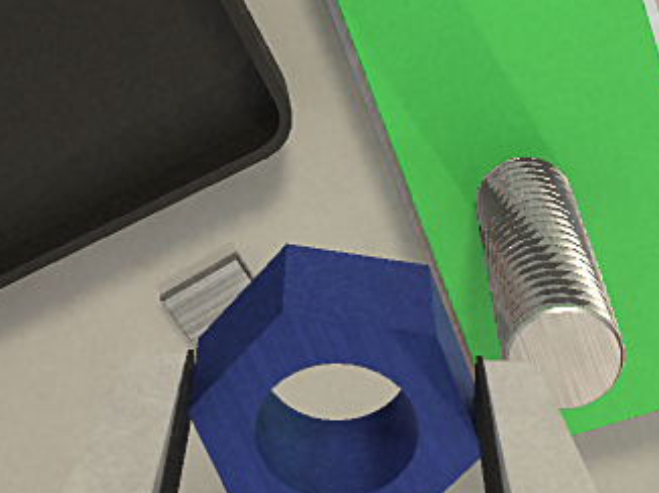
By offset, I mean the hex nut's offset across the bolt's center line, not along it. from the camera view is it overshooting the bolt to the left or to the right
to the left

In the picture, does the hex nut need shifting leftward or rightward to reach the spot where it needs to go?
It needs shifting rightward.

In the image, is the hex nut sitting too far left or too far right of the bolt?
Left

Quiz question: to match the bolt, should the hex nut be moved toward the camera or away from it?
Away from it

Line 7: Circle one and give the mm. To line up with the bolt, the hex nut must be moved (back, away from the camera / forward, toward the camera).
Back, away from the camera, 27.8 mm

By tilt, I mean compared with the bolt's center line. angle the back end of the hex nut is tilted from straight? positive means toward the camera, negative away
-3°
